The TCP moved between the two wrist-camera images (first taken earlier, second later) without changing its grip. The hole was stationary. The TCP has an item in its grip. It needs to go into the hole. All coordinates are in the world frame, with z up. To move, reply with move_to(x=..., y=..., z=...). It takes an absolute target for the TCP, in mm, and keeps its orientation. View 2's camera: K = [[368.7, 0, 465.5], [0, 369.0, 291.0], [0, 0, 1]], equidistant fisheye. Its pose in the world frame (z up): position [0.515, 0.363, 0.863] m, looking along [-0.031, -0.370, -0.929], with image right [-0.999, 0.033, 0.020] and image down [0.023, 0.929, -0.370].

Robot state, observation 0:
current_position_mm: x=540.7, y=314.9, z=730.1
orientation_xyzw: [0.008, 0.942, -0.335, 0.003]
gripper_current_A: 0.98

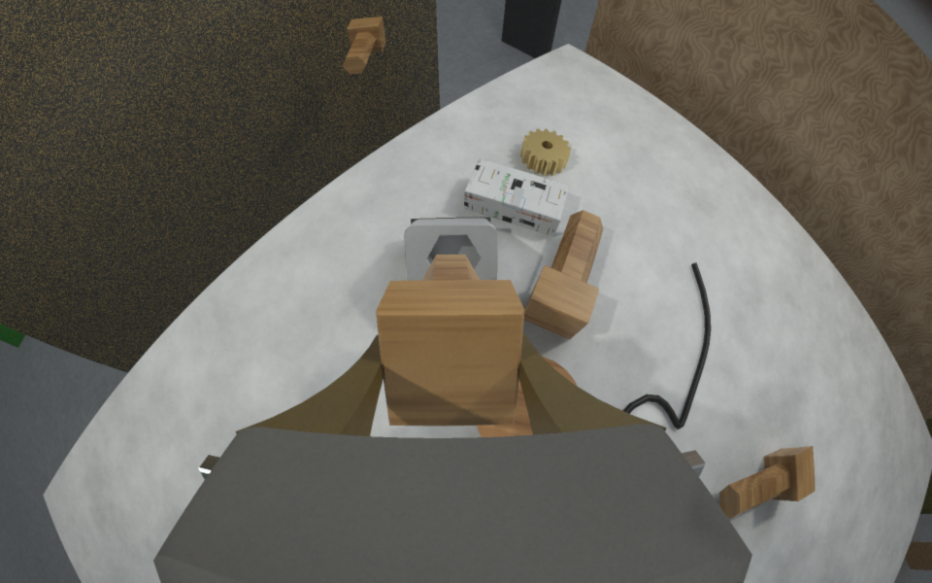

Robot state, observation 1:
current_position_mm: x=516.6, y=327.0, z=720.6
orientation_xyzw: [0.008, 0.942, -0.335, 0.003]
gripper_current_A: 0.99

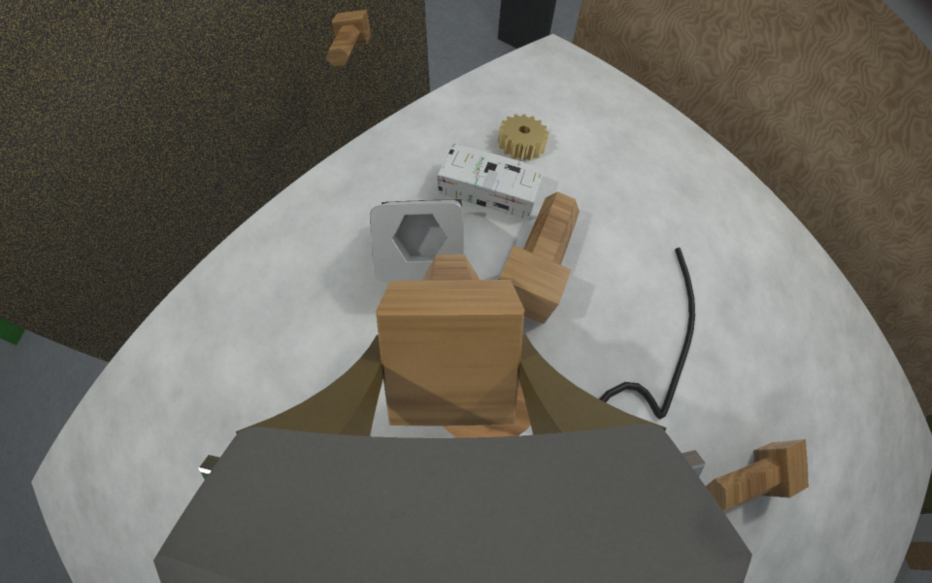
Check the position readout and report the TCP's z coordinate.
720.6 mm

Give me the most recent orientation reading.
[0.008, 0.942, -0.335, 0.003]

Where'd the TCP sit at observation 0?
x=540.7, y=314.9, z=730.1

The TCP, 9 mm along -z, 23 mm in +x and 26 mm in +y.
move_to(x=539.6, y=353.0, z=711.6)
